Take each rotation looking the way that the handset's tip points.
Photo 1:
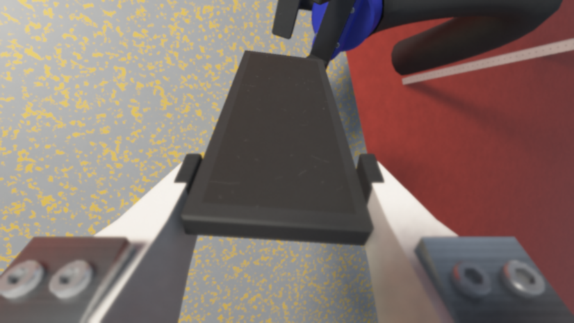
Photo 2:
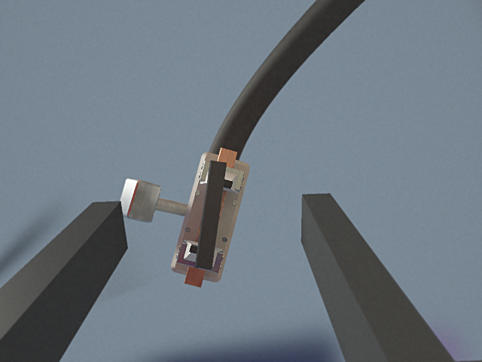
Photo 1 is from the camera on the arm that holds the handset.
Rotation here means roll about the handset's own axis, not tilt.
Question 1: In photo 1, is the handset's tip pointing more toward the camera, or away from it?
Away
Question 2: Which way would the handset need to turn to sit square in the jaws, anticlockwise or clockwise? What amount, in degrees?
7 degrees anticlockwise
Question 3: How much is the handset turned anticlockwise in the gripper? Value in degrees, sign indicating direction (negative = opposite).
-7
